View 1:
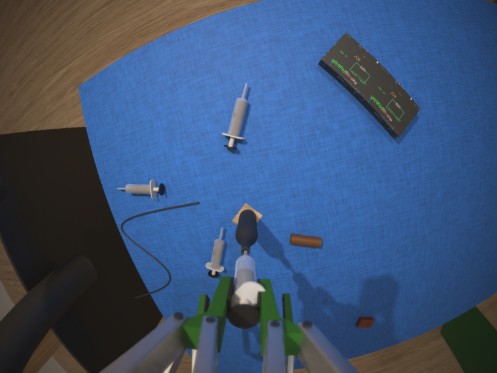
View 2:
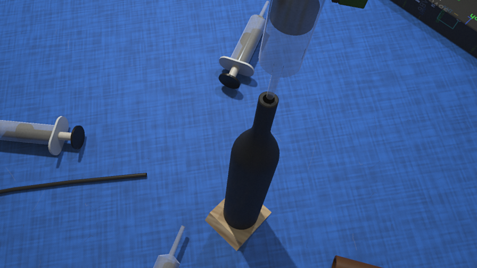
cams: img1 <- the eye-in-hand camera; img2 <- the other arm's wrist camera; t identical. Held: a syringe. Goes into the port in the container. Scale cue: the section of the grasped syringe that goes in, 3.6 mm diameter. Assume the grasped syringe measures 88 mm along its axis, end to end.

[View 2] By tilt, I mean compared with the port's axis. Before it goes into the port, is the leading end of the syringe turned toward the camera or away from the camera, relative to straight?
away
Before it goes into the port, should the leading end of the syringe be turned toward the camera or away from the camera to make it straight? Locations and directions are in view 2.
toward
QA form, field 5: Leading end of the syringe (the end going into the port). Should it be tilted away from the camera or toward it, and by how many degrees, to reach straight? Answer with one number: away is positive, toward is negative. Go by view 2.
-3°
